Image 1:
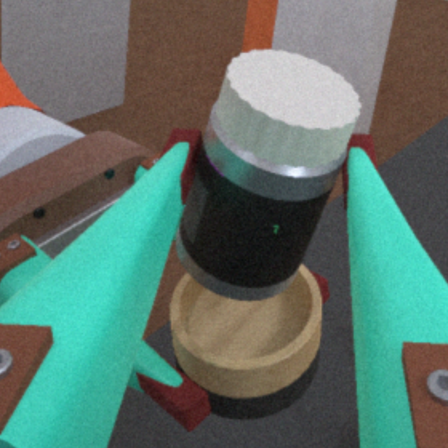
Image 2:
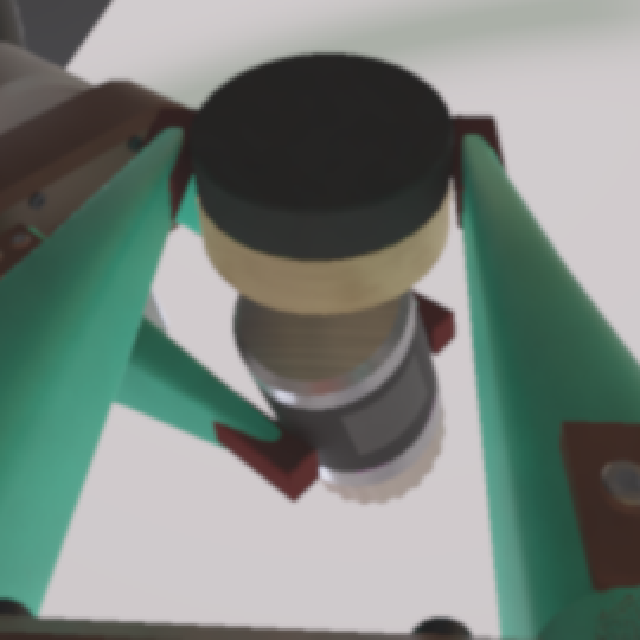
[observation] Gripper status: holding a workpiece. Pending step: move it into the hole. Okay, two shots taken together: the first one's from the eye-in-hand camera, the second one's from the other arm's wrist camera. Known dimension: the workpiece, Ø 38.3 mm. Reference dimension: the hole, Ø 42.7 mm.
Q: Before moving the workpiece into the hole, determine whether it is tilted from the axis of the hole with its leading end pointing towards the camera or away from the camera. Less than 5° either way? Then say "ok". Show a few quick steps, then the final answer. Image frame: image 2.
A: Leading end at (318, 300)
50 mm back along its center line: (364, 407)
If it were straight, that would be at (326, 453)
The difference has a component of 37.8 px away from the camera
At about 3.75 px/mm, that's 37.8 / 3.75 = 10.1 mm
Its tail end leans asin(10.1 / 50) = 12° that way, so its leading end points towards the camera
Answer: Towards
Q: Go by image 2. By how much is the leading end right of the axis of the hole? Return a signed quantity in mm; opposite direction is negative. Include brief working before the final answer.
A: Leading end at (318, 300), hole at (326, 219)
Gap along the axis ≈ 21.7 mm
Pushed straight in, it lands at (314, 222)
Its miss has a component of 12.0 px left
Scale that way ≈ 5.1 px/mm
Offset = 12.0 / 5.1 = 2.4 mm
Answer: -2.4
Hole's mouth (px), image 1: (246, 300)
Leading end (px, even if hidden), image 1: (237, 252)
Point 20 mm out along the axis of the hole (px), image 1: (244, 254)
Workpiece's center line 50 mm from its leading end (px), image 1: (282, 121)
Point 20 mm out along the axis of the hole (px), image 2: (329, 292)
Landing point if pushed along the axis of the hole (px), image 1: (239, 303)
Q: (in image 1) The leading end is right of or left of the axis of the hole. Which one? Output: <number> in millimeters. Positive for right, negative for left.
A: -2.2
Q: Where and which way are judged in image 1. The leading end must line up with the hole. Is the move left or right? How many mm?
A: Right, 2.2 mm
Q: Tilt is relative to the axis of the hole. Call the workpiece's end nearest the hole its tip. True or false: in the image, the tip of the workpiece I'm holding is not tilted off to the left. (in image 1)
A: False
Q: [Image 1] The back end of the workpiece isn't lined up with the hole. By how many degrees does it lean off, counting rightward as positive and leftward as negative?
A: +16°
